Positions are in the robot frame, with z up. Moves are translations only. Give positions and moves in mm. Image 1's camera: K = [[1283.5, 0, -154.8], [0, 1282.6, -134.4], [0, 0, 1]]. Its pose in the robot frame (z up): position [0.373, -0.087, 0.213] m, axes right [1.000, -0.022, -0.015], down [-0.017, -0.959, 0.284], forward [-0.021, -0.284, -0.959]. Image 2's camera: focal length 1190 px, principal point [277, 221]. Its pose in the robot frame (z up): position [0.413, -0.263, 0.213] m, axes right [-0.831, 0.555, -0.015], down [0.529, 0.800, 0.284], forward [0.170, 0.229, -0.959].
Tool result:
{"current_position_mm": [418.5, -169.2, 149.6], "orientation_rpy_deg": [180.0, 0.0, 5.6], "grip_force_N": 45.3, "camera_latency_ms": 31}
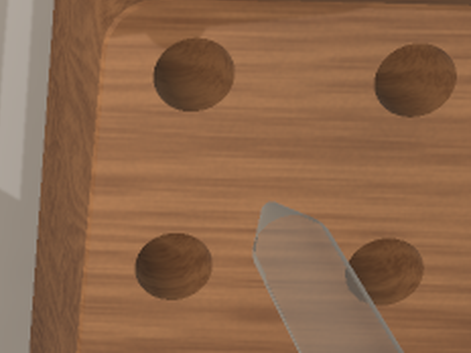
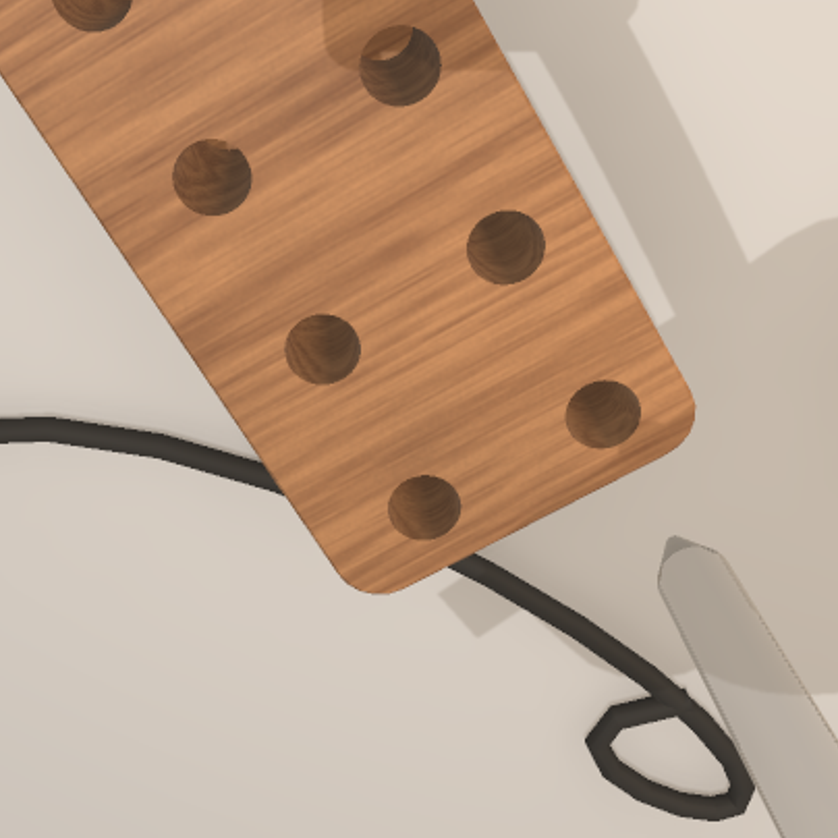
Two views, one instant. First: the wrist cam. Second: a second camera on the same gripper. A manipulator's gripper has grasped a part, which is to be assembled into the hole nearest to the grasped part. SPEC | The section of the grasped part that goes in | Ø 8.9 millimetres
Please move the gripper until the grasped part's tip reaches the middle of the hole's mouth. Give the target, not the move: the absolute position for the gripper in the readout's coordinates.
[418.4, -169.5, 113.5]
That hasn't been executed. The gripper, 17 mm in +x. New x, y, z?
[435.5, -169.2, 149.6]
